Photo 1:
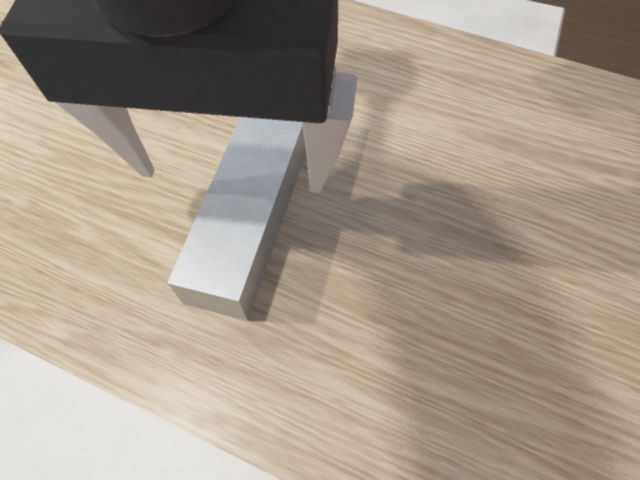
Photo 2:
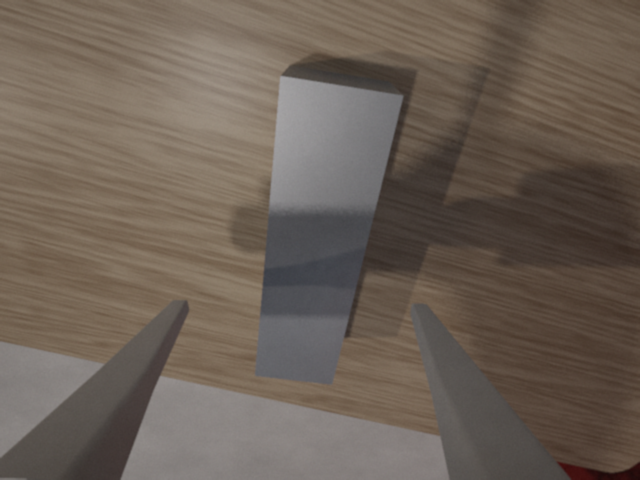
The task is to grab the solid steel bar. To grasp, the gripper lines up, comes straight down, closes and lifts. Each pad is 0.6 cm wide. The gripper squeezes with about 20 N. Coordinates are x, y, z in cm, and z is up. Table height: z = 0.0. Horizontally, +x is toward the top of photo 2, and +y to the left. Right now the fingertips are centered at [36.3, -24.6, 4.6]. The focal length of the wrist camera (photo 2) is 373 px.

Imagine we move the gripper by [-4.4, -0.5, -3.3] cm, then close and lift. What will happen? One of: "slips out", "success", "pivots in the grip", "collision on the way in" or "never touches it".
pivots in the grip
